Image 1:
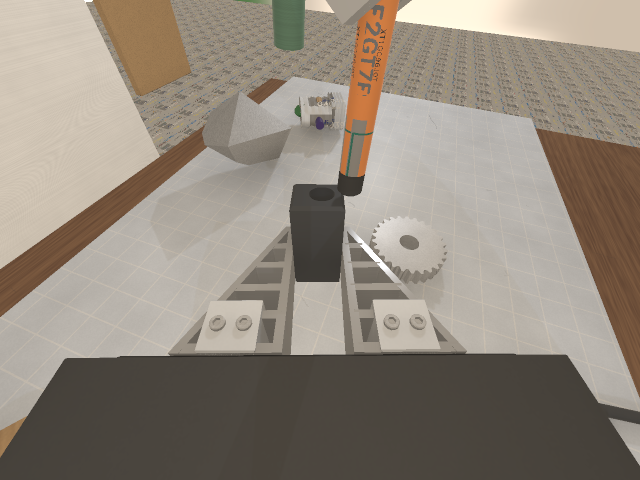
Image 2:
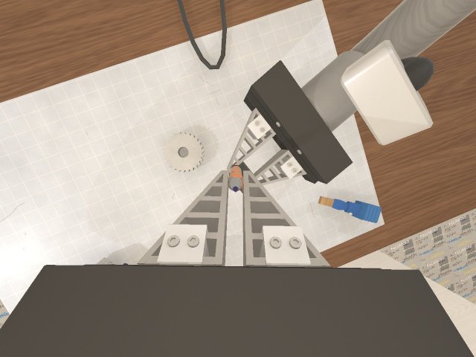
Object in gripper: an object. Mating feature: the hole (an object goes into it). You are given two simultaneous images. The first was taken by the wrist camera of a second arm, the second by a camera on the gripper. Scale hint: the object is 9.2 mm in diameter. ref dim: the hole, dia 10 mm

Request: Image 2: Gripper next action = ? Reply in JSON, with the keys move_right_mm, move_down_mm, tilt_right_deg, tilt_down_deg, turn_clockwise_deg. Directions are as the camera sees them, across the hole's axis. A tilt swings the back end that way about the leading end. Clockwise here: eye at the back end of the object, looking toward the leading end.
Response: {"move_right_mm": 5.6, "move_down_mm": 8.6, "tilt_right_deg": 1, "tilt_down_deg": 3, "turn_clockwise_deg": 0}
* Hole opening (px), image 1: (321, 193)
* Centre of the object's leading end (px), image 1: (349, 191)
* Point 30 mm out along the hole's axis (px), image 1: (322, 109)
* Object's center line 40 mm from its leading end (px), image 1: (369, 64)
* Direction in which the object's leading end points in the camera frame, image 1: [-0.06, 0.73, 0.68]
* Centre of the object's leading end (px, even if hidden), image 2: (235, 169)
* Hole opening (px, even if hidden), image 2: (241, 178)
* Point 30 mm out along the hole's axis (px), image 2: (243, 187)
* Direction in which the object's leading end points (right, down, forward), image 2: [-0.01, -0.16, 0.99]
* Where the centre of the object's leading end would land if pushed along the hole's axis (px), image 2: (235, 169)
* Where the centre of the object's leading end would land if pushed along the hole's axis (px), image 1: (348, 195)
